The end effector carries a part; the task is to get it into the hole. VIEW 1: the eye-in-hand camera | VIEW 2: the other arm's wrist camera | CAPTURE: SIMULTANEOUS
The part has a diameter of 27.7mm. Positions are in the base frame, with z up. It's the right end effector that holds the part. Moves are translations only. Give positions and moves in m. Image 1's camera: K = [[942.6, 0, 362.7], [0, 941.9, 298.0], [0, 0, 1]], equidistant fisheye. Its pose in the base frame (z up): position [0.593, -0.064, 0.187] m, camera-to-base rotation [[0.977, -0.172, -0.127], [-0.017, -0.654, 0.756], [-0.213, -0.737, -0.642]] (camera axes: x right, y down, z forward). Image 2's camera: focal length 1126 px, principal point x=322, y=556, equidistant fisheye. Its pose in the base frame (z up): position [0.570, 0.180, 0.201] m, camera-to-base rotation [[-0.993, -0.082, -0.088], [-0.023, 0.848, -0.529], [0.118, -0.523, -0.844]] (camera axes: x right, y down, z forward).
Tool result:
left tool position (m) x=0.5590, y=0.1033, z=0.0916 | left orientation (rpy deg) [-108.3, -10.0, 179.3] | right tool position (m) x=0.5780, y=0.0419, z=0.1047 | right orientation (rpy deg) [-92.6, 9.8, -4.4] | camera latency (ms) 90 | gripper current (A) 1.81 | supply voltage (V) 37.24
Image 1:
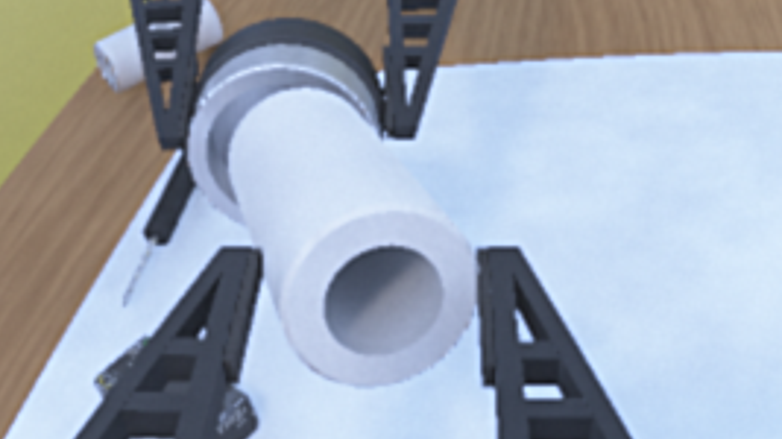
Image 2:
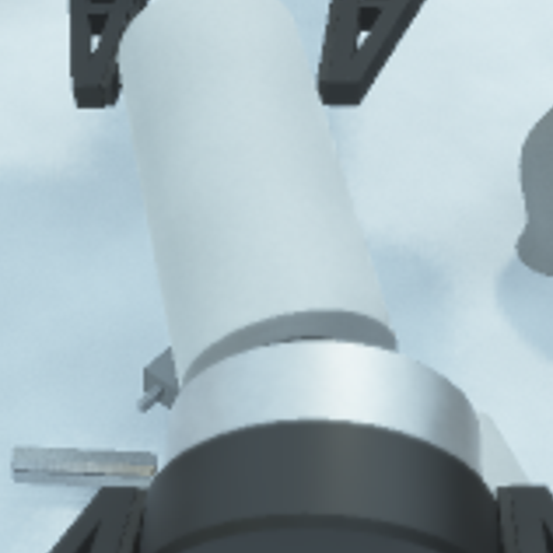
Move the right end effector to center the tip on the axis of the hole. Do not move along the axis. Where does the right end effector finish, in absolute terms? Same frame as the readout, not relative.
x=0.5732, y=0.0417, z=0.1025

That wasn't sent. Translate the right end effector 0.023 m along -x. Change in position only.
x=-0.0230, y=0.0000, z=0.0000
